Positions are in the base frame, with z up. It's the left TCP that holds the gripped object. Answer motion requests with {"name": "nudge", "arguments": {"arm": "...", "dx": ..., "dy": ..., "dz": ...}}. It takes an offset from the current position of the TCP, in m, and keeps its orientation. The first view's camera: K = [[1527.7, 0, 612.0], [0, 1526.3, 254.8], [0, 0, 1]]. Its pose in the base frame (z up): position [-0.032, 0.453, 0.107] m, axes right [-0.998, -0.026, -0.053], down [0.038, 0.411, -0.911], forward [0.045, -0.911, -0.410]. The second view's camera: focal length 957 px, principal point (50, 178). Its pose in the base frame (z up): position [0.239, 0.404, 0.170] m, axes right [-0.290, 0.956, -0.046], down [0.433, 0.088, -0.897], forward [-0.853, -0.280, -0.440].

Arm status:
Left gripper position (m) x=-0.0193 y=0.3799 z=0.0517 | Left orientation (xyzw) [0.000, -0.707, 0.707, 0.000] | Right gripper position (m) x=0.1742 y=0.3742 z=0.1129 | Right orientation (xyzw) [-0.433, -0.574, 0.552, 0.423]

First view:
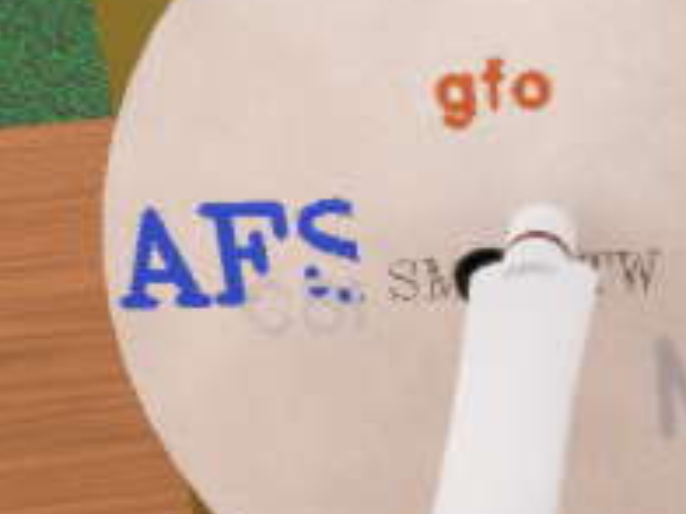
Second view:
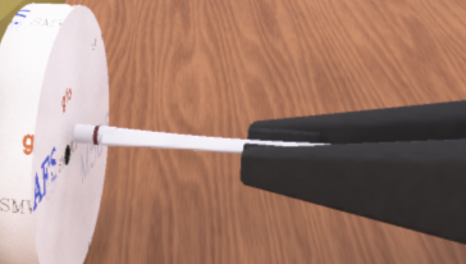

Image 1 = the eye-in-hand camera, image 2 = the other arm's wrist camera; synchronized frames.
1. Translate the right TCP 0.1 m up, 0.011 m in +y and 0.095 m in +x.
{"name": "nudge", "arguments": {"arm": "right", "dx": 0.0950, "dy": 0.0110, "dz": 0.1000}}
